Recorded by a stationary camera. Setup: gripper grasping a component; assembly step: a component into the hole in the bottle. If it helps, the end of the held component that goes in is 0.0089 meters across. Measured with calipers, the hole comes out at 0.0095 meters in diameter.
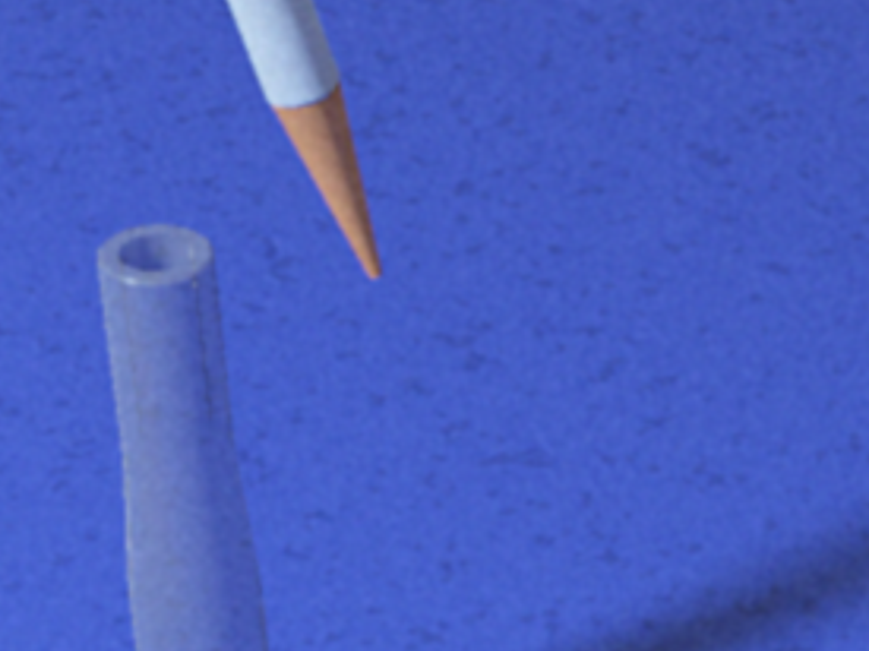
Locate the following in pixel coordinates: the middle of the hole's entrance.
[155, 252]
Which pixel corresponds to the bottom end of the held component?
[376, 274]
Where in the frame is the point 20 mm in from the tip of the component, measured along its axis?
[323, 136]
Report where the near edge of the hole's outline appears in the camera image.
[156, 271]
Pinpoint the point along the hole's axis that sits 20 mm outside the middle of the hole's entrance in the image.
[138, 111]
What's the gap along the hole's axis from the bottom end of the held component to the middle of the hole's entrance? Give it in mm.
0.4 mm
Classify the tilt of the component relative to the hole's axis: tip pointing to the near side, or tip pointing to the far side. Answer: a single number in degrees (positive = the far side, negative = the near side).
-3.1
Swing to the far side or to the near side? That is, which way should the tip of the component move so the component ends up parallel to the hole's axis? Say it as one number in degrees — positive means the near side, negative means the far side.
-3.1
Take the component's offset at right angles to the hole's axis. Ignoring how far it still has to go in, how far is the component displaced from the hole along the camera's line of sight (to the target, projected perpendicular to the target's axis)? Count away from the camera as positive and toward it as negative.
-9.1 mm
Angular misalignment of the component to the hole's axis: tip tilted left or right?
right
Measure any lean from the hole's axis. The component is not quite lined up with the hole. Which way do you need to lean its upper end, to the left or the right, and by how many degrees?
To the right, 15.3°
